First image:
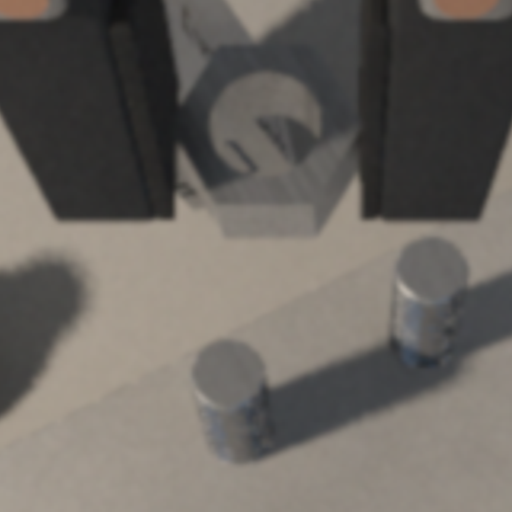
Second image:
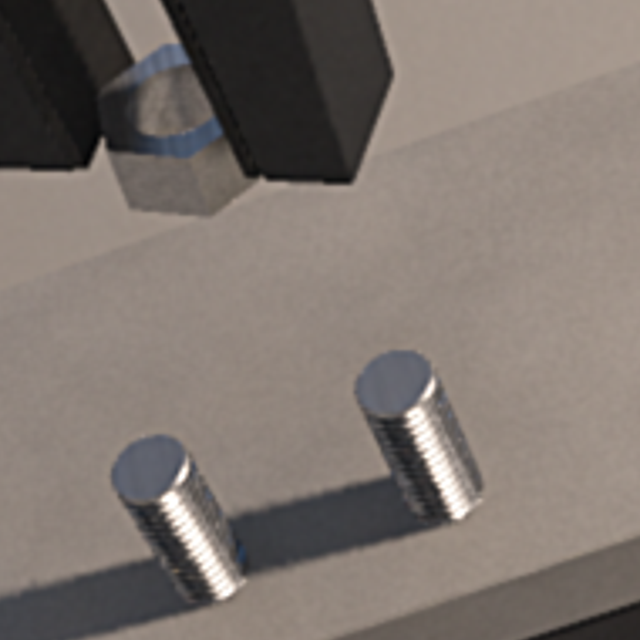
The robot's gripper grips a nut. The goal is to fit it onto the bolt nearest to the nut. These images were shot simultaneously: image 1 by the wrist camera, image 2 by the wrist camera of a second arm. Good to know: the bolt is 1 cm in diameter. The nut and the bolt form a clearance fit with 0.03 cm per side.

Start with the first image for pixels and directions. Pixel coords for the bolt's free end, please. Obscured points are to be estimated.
(227, 373)

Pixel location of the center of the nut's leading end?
(272, 163)

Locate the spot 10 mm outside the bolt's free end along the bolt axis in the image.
(221, 341)

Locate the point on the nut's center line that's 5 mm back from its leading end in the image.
(268, 140)

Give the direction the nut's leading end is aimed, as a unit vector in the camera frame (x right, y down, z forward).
[0.03, 0.16, 0.99]

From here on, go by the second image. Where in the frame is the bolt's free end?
(394, 381)

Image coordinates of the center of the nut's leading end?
(199, 160)

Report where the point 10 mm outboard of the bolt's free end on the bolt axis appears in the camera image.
(370, 328)

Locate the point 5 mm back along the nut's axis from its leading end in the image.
(186, 125)

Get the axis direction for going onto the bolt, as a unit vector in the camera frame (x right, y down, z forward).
[0.29, 0.56, 0.78]

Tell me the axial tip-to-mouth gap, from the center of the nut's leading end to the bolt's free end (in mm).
44

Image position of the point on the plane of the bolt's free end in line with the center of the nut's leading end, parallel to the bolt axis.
(322, 408)

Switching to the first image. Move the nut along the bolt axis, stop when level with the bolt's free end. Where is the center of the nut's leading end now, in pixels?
(287, 340)

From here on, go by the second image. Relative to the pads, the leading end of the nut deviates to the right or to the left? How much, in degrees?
2 degrees left

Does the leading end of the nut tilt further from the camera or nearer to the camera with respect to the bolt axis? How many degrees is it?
3 degrees nearer

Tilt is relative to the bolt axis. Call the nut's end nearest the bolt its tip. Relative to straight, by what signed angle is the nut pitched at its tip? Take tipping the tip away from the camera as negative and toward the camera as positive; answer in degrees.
+3°

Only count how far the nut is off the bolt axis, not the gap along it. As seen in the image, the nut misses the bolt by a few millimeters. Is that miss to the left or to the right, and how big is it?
To the left, 9 mm

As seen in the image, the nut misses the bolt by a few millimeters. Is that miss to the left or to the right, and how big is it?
To the left, 9 mm

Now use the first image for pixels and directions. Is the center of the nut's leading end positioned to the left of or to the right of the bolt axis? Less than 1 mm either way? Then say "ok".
Right

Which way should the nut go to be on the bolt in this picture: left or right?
left
